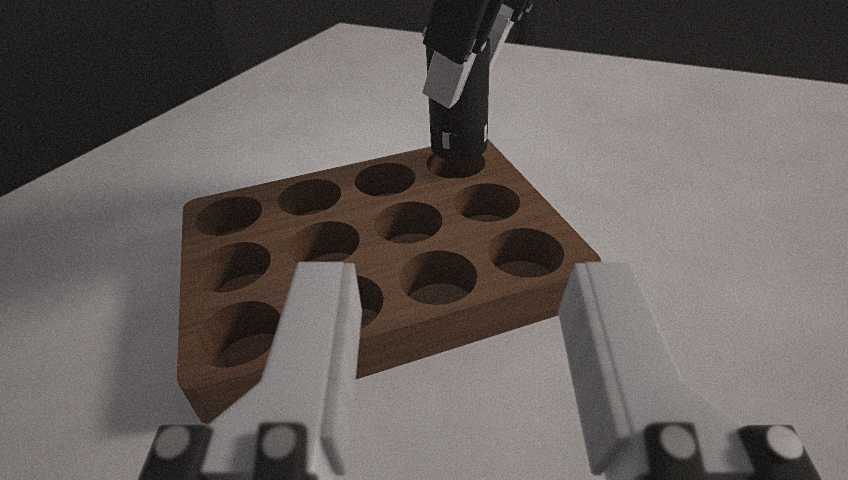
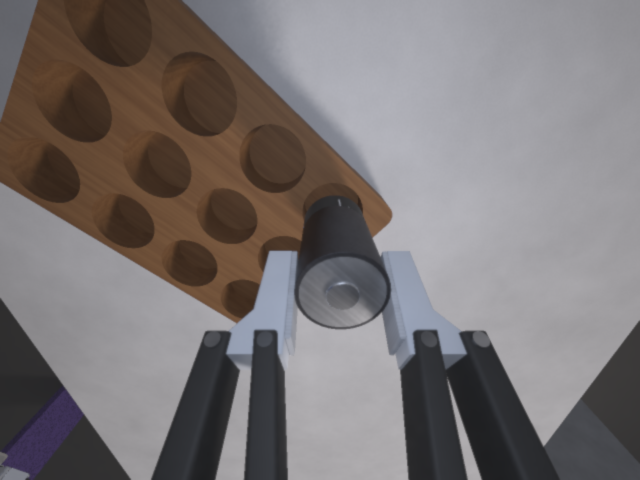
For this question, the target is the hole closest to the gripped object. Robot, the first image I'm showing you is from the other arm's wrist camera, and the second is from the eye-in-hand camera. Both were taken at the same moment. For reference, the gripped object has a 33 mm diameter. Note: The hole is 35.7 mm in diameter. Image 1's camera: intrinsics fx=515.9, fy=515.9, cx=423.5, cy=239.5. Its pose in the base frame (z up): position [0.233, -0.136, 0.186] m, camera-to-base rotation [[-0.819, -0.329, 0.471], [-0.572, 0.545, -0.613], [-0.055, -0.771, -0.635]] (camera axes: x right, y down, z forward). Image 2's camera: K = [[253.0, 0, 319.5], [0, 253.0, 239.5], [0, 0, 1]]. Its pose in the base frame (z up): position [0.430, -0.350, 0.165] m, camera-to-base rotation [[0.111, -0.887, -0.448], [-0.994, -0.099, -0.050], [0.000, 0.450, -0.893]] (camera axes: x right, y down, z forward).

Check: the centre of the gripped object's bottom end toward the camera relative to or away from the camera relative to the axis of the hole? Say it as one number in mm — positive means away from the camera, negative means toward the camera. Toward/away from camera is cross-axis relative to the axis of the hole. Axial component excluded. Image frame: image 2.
+2.2

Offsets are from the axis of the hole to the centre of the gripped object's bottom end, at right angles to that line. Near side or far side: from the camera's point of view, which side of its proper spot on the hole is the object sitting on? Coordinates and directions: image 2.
Far side

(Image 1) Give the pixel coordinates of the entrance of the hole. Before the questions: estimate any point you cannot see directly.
(455, 162)

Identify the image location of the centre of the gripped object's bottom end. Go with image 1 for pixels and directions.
(459, 146)

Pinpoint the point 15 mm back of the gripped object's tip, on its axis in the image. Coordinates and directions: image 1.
(458, 123)

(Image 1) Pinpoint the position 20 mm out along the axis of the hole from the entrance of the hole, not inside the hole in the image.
(455, 132)

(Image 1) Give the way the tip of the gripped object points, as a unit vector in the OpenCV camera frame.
[0.06, 0.77, 0.63]

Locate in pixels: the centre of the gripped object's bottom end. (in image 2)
(333, 223)

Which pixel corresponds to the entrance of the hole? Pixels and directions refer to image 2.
(332, 213)

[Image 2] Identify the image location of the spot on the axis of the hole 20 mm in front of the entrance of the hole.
(334, 226)

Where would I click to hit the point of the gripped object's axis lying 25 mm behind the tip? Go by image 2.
(336, 245)

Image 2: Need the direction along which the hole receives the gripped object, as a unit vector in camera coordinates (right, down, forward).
[0.00, -0.45, 0.89]

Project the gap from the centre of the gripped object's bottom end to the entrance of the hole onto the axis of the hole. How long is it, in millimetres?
11.2 mm

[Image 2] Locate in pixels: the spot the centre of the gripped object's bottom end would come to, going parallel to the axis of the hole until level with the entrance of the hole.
(332, 216)

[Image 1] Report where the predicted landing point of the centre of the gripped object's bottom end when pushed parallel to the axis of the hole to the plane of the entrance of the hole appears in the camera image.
(459, 163)

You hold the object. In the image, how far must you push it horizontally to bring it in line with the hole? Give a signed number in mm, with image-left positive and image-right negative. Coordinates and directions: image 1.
+2.0 mm

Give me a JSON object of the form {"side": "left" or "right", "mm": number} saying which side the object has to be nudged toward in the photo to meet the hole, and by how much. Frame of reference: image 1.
{"side": "left", "mm": 2.0}
